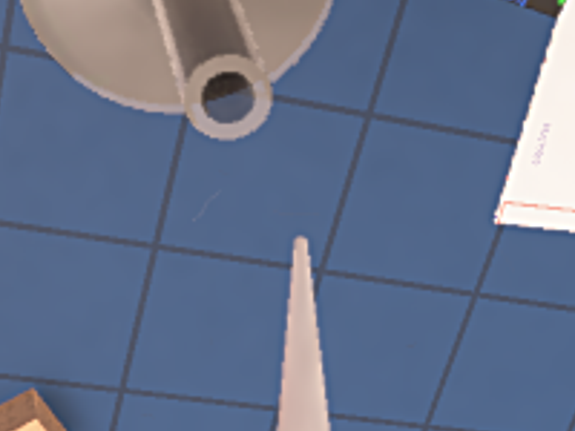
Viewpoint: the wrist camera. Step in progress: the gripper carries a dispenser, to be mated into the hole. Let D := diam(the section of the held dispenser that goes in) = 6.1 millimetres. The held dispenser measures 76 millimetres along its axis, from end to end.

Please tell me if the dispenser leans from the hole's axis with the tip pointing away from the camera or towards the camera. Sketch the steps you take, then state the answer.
Tip at (300, 241)
20 mm back along its center line: (302, 380)
If it were straight, that would be at (339, 349)
The difference has a component of 20.6 px away from the camera
At about 8.64 px/mm, that's 20.6 / 8.64 = 2.4 mm
Its tail end leans asin(2.4 / 20) = 7° that way, so its tip points towards the camera
Answer: Towards
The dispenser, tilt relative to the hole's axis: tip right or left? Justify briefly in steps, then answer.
Tip at (300, 241)
20 mm back along its center line: (302, 380)
If it were straight, that would be at (339, 349)
The difference has a component of 45.0 px left
At about 10.57 px/mm, that's 45.0 / 10.57 = 4.3 mm
Its tail end leans asin(4.3 / 20) = 12° that way, so its tip points right
Answer: Right
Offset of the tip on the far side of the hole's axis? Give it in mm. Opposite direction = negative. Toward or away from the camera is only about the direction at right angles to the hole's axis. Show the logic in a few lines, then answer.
Tip at (300, 241), hole at (228, 97)
Gap along the axis ≈ 37.2 mm
Pushed straight in, it lands at (243, 84)
Its miss has a component of 7.3 px towards the camera
Scale that way ≈ 7.86 px/mm
Offset = 7.3 / 7.86 = 0.9 mm
Answer: -0.9
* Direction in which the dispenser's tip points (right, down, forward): [-0.03, -0.79, 0.61]
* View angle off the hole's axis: 26°
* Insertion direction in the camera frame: [-0.20, -0.66, 0.72]
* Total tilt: 14°
